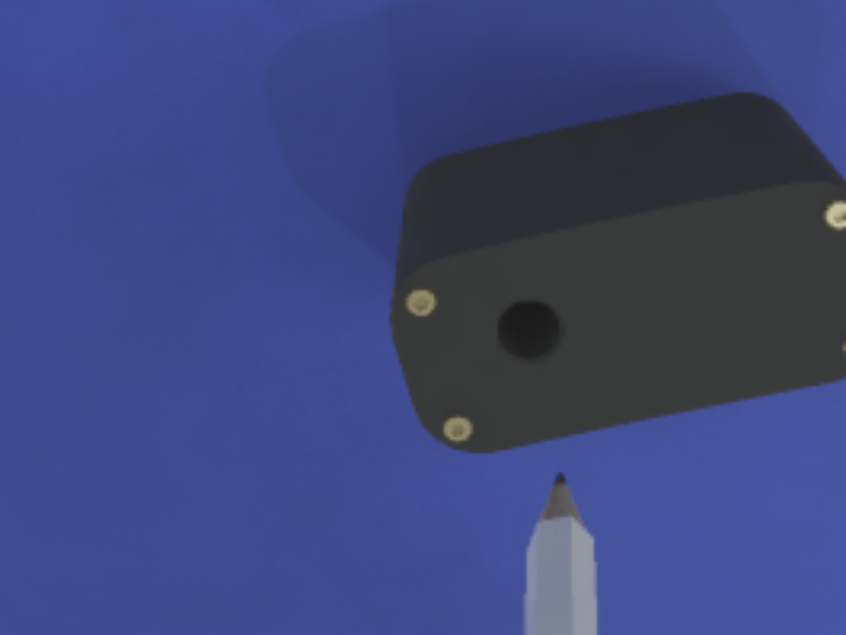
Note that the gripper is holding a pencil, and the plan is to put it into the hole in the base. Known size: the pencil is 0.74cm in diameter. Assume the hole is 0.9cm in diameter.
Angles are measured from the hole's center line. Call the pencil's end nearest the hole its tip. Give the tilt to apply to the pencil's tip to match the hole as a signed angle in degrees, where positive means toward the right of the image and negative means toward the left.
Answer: -3°
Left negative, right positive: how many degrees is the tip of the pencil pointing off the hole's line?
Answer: 3°
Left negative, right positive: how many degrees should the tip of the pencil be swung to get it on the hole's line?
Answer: -3°
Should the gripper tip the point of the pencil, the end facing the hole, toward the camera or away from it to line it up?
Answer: Toward the camera
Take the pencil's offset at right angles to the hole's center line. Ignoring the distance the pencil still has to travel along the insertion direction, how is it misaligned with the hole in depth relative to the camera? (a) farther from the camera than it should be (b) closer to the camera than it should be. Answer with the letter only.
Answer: a
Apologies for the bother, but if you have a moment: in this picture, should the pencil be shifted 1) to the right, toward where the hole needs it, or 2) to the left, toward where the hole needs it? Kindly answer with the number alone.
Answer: 2
